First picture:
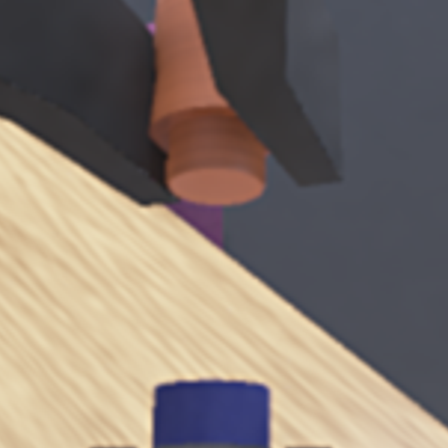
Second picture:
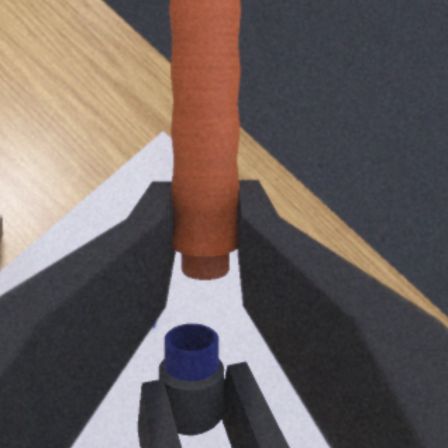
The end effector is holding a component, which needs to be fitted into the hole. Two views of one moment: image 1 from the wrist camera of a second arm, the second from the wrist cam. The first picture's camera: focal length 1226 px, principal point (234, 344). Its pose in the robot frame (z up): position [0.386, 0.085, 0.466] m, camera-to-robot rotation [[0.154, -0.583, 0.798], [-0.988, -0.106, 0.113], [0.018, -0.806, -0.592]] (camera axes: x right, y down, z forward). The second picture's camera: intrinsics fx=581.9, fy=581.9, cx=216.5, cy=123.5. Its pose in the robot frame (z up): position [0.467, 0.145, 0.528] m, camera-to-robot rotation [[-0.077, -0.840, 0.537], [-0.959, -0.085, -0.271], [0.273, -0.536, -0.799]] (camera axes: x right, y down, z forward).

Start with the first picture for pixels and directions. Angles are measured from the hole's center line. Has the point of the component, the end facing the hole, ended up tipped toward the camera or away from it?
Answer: Toward the camera
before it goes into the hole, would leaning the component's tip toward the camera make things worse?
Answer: yes
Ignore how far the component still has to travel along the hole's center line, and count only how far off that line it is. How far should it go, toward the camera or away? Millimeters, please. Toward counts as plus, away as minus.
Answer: -8.5 mm
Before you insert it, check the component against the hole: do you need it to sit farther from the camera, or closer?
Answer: Farther
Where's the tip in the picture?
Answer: (216, 187)
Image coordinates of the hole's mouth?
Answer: (211, 386)
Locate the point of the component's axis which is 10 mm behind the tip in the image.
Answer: (218, 110)
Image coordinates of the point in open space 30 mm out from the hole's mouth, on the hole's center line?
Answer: (212, 152)
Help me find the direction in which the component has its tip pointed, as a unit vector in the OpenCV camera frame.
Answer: [-0.02, 0.97, -0.26]
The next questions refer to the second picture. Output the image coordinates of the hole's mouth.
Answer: (191, 337)
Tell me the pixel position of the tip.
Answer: (205, 271)
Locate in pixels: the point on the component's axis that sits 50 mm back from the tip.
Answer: (205, 65)
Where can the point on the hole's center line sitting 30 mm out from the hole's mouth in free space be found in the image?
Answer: (192, 231)
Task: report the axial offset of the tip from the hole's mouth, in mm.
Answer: 22.9 mm
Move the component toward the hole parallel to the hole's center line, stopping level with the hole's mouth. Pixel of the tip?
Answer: (204, 355)
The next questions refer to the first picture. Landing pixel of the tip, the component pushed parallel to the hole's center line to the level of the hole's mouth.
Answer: (216, 376)
